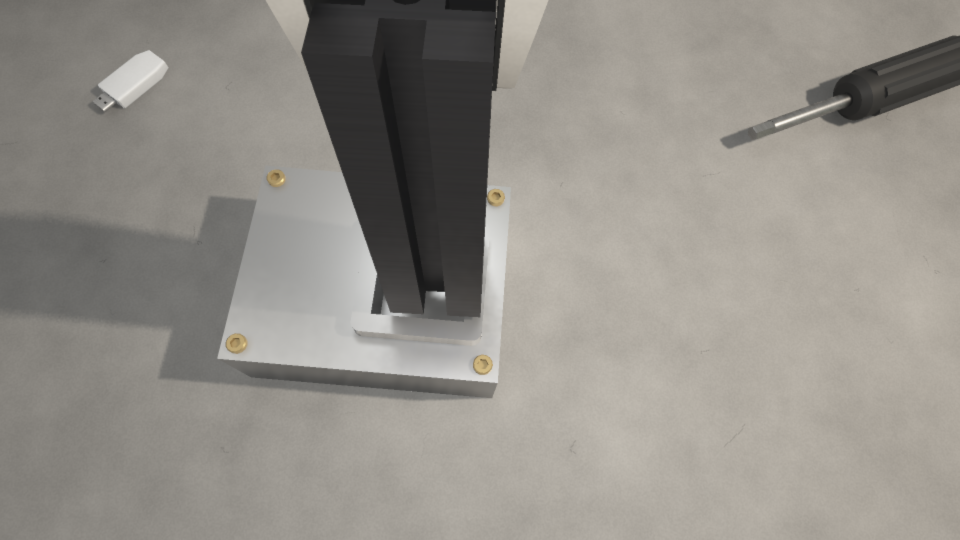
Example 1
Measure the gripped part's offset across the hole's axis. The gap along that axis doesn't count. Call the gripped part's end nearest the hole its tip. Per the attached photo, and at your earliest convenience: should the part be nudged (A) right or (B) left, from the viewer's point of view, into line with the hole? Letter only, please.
B
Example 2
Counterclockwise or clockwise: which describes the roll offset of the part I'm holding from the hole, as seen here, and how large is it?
Counterclockwise, 2°.
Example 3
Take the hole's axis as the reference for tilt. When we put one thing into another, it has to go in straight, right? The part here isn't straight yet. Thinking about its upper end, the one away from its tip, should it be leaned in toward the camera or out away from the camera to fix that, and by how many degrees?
In toward the camera, 4 degrees.
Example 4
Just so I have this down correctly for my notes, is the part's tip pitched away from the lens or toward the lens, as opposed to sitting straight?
Toward
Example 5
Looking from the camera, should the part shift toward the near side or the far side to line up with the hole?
Far side
